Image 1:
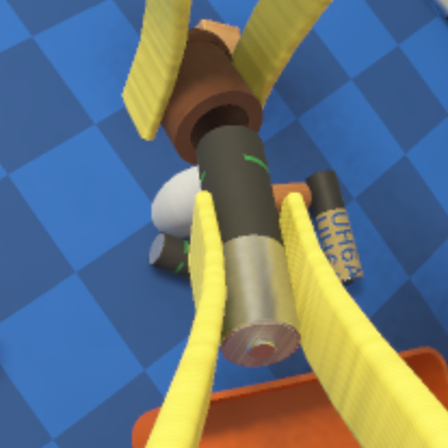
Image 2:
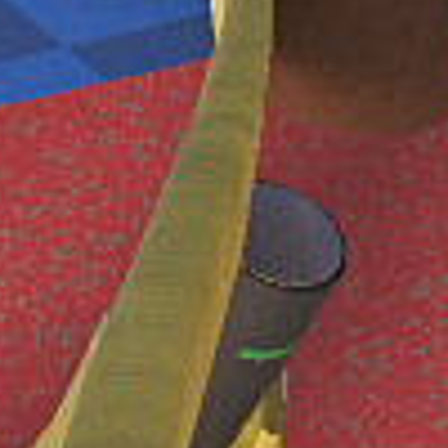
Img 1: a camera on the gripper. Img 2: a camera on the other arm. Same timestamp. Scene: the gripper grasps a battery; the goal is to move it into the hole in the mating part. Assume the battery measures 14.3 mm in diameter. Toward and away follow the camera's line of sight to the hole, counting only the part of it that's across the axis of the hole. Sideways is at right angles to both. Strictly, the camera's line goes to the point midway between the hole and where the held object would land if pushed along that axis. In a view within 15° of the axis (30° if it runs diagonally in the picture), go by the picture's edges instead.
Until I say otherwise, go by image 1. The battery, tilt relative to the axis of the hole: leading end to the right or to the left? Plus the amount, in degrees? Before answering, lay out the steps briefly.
Leading end at [229, 149]
50 mm back along its center line: [261, 345]
If it were straight, that would be at [341, 332]
The difference has a component of 74.3 px to the left
At about 5.73 px/mm, that's 74.3 / 5.73 = 13.0 mm
Its rear end leans asin(13.0 / 50) = 15° that way, so its leading end points to the right
Final answer: 15° right
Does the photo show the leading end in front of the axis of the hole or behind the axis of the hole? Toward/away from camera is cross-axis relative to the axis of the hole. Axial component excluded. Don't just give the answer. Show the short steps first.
Image 1: leading end at [229, 149], hole at [219, 129]
Image 2: leading end at [280, 233], hole at [362, 58]
Let g be the gap along the axis, d the offset away from image 1's camera, and s the offset to the right in image 1
s ≈ -0.5 mm
In image 1 it looks 4.6 mm out along the axis: 0.75 g + 0.66 d = 4.6
In image 2 it looks 17.5 mm out along the axis: 0.79 g - 0.54 d + 0.29 s = 17.5
Solving: g = 15.3 mm, d = -10.4 mm
Final answer: In front
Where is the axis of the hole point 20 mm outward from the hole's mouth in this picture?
[256, 188]
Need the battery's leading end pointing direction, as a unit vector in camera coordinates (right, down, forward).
[0.02, -0.66, 0.75]
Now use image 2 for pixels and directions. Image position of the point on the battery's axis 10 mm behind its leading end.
[241, 298]
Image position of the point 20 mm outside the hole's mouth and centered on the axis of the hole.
[340, 214]
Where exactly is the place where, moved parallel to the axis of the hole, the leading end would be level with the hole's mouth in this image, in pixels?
[296, 110]
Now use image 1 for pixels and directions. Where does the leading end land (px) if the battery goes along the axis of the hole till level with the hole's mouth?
[201, 104]
